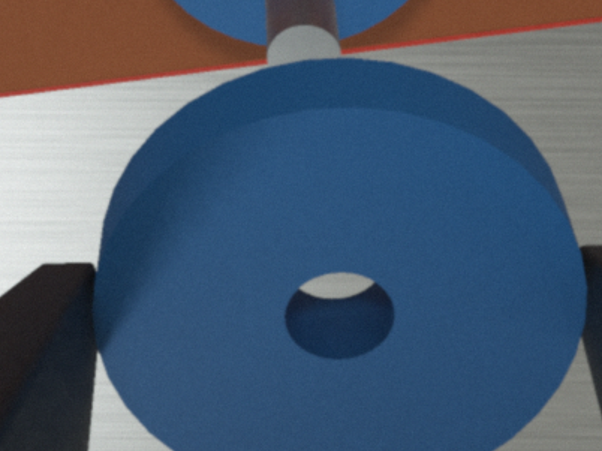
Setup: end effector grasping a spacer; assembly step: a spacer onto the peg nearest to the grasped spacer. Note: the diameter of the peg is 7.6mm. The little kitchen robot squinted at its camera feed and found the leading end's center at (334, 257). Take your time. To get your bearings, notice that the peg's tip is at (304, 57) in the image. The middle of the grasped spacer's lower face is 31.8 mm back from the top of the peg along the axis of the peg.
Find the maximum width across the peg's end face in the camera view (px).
74
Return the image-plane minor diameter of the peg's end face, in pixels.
63
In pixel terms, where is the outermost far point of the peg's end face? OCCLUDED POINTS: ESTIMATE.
(306, 88)
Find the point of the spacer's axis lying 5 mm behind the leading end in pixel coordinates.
(337, 296)
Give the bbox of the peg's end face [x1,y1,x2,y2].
[267, 25, 340, 88]
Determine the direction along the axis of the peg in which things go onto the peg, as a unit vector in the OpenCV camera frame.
[-0.01, -0.43, 0.90]
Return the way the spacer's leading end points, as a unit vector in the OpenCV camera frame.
[-0.01, -0.43, 0.90]
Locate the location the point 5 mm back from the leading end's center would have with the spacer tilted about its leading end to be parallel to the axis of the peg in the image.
(337, 296)
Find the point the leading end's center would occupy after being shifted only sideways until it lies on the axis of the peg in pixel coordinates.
(319, 253)
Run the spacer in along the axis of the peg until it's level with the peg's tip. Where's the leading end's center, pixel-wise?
(316, 60)
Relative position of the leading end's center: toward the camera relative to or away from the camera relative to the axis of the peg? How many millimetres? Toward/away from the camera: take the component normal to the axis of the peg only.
1 mm away
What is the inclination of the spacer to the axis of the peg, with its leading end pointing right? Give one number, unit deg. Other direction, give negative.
0
